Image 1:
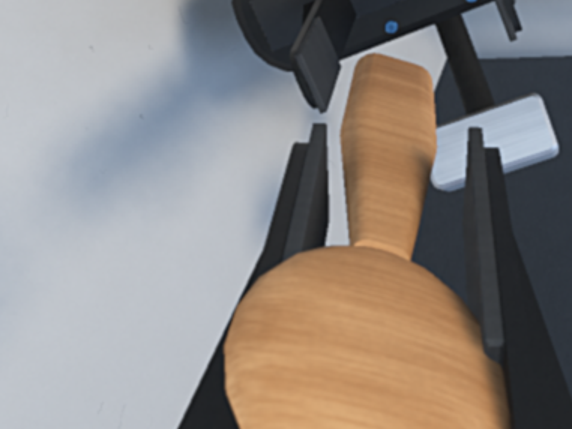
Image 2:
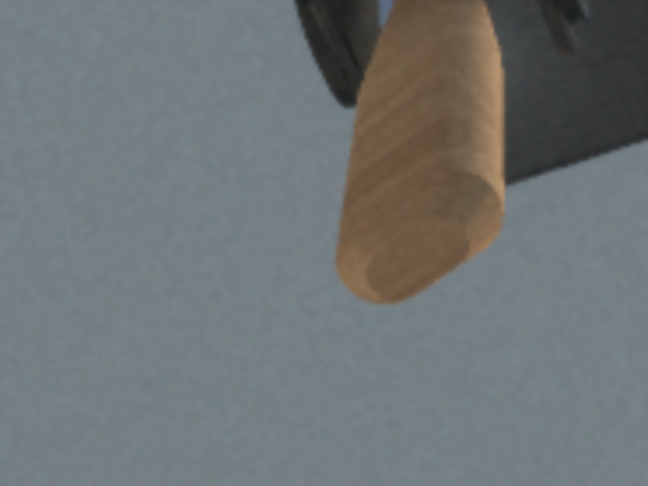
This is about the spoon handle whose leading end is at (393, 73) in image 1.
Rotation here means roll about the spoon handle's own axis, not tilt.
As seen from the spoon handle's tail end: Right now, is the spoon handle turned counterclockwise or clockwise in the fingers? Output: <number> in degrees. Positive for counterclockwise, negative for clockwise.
-16
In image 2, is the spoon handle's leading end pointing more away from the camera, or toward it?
toward
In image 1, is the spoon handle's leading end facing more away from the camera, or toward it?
away
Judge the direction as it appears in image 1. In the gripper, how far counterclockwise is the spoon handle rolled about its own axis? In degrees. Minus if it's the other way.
-16
